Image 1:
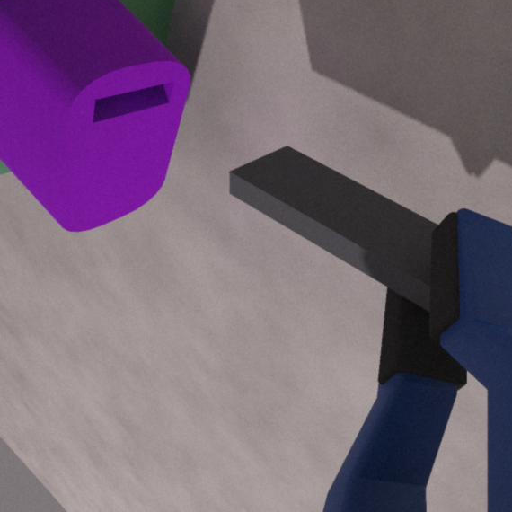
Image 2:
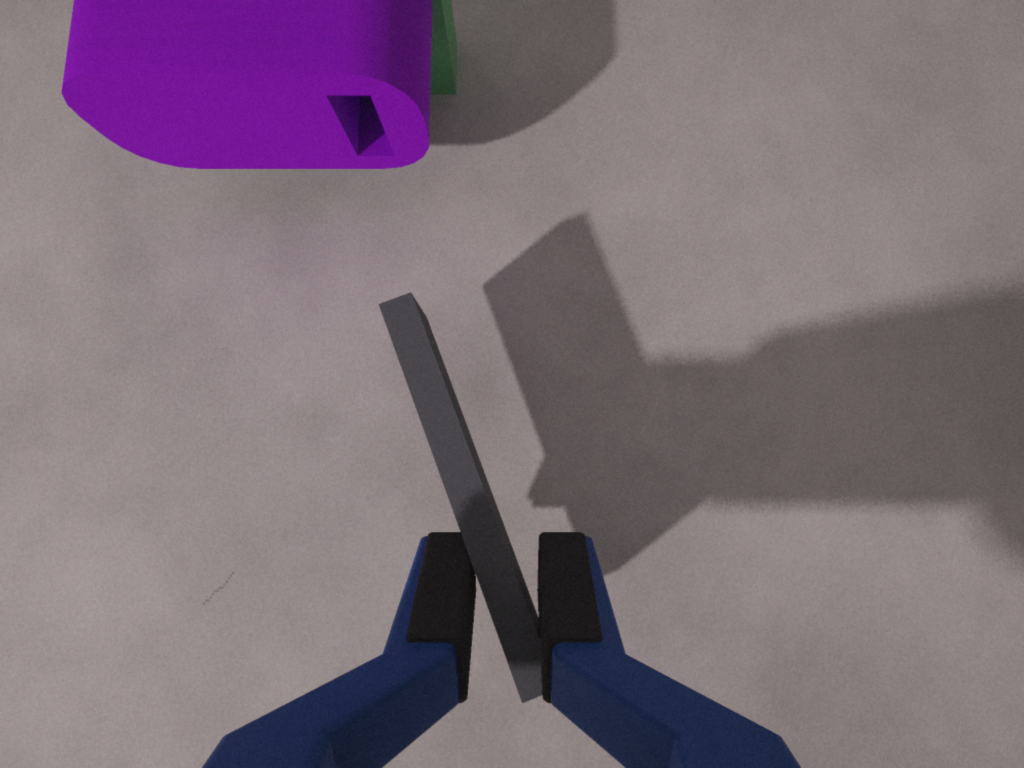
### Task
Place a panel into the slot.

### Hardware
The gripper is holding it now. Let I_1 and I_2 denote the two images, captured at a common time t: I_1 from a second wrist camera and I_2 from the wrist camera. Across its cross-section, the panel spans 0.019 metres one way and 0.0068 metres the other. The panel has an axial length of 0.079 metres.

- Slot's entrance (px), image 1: x=135, y=101
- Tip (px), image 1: x=259, y=168
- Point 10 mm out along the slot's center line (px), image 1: x=159, y=126
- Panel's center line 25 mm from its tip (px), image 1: x=333, y=209
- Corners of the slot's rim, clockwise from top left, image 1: x=95, y=99, x=174, y=81, x=169, y=102, x=92, y=123
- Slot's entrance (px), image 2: x=363, y=128
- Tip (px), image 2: x=404, y=310
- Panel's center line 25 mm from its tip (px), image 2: x=444, y=419
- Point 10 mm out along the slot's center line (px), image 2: x=361, y=172
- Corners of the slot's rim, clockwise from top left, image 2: x=326, y=95, x=370, y=95, x=394, y=156, x=357, y=156
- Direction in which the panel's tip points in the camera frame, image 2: [-0.36, -0.93, 0.12]
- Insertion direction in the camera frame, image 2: [0.00, -0.99, 0.15]
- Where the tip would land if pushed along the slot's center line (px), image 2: x=409, y=147
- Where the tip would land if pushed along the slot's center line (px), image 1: x=165, y=73
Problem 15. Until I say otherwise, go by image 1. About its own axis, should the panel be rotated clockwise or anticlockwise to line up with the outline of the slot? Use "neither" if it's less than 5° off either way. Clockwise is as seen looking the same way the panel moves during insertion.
neither
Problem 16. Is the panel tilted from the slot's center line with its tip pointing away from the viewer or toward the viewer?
Away
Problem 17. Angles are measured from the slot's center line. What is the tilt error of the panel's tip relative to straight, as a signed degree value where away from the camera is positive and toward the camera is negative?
+17°
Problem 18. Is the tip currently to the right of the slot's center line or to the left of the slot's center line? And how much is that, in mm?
Right, 10.6 mm
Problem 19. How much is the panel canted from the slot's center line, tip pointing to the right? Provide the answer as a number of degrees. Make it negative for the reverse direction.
-12
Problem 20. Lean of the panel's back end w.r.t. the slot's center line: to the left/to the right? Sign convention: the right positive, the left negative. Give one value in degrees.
12
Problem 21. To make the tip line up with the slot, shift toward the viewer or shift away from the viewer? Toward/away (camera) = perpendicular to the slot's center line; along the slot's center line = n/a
Away
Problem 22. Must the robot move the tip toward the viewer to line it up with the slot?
No
